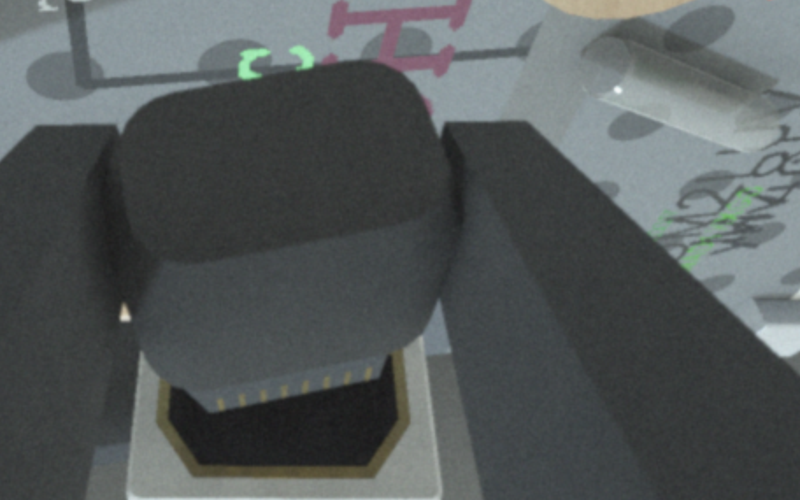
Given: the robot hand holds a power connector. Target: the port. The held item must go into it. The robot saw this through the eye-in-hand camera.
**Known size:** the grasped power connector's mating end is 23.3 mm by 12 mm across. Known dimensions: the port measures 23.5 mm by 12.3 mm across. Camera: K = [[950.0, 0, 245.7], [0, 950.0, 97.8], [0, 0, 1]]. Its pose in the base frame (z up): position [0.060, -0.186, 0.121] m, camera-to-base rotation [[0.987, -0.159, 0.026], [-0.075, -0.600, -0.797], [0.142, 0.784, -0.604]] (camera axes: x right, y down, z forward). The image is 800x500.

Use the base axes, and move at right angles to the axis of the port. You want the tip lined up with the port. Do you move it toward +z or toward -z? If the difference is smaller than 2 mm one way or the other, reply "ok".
+z
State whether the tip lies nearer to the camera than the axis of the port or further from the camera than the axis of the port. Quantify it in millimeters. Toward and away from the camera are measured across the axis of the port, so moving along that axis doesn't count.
further, 3 mm
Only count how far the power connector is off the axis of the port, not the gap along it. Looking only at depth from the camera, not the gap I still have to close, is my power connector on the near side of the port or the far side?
It's on the far side.
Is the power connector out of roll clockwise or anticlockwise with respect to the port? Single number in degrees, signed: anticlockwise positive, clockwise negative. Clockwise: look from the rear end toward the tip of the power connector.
12
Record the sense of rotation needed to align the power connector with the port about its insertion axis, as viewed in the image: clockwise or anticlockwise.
clockwise
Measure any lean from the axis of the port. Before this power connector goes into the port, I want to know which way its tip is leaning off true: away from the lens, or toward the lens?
Away from the lens
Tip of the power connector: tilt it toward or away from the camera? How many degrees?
Toward, 11°
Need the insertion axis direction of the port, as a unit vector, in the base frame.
[-0.06, -0.99, 0.13]
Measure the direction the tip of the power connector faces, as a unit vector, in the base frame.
[-0.03, -1.00, -0.06]
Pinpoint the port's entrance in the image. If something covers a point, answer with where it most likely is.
(282, 407)
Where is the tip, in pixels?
(281, 335)
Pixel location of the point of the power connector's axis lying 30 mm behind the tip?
(280, 191)
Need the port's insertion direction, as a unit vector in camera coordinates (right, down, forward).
[0.03, 0.70, 0.71]
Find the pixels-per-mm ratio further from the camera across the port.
9.2
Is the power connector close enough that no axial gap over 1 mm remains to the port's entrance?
no
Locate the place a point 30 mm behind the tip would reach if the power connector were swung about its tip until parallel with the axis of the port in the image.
(279, 126)
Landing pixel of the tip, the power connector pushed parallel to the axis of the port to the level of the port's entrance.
(281, 381)
